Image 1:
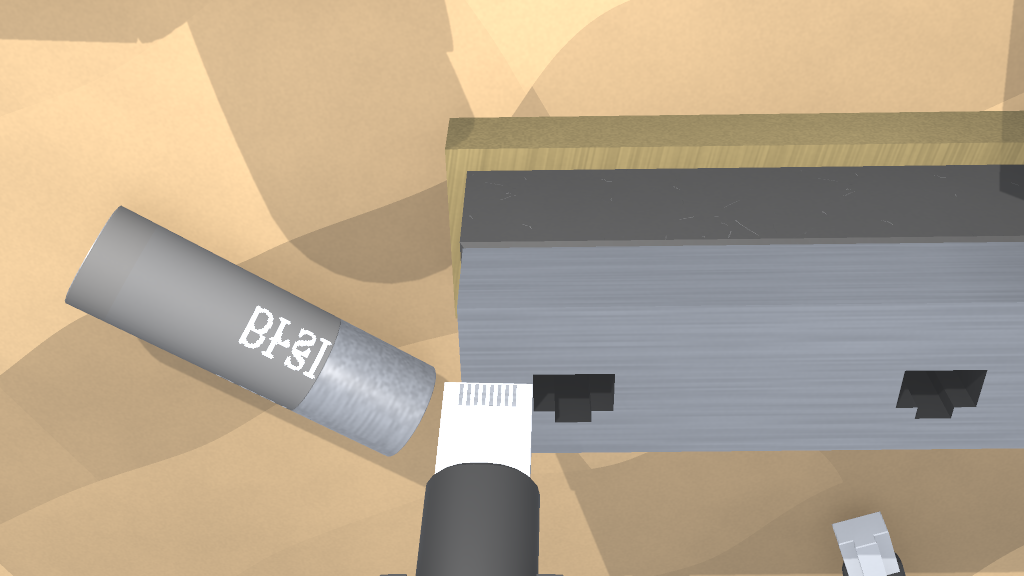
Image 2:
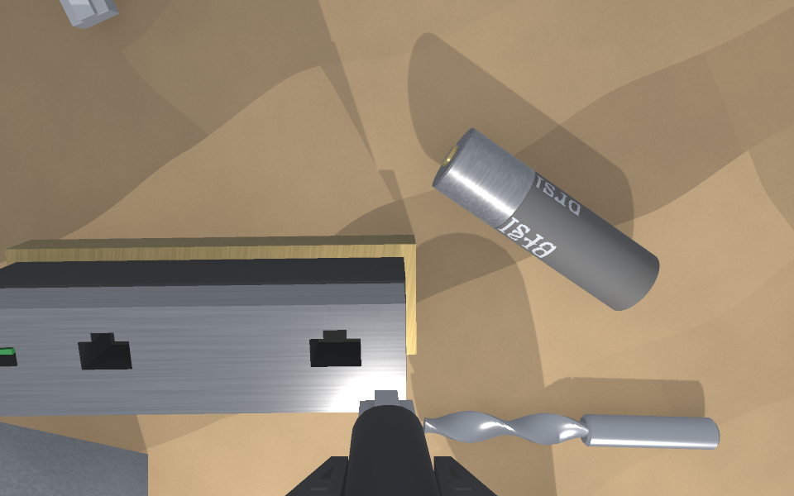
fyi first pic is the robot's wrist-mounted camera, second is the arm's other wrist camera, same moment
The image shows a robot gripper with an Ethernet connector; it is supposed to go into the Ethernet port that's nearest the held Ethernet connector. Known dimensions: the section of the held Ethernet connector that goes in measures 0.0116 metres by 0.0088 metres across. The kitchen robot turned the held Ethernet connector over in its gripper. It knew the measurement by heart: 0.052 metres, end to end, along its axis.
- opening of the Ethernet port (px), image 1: (573, 392)
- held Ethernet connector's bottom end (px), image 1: (489, 397)
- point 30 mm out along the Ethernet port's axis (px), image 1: (583, 546)
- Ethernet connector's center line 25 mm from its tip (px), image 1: (477, 565)
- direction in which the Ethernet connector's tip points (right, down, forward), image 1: [0.03, -0.71, 0.70]
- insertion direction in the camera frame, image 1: [0.00, -0.55, 0.83]
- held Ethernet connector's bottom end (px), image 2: (386, 414)
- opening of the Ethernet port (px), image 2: (335, 352)
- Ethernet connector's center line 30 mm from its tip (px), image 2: (389, 471)
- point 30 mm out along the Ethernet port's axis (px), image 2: (320, 418)
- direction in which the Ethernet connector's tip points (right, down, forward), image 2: [-0.03, -0.03, 1.00]
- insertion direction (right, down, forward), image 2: [0.00, -0.23, 0.97]
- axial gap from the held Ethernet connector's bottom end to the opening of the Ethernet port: 12.2 mm
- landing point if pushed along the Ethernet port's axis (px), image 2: (386, 388)
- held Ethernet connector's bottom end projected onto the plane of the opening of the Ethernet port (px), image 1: (491, 343)

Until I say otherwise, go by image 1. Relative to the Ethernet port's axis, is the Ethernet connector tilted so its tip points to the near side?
yes

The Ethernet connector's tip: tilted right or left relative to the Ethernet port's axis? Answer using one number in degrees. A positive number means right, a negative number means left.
+2

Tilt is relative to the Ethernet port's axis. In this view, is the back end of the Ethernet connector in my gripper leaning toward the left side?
Yes

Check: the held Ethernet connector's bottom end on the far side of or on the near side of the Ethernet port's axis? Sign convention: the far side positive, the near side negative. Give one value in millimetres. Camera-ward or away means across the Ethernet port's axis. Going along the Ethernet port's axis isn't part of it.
-9.5

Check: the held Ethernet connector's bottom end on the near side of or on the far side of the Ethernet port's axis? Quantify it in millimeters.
near side, 9.5 mm
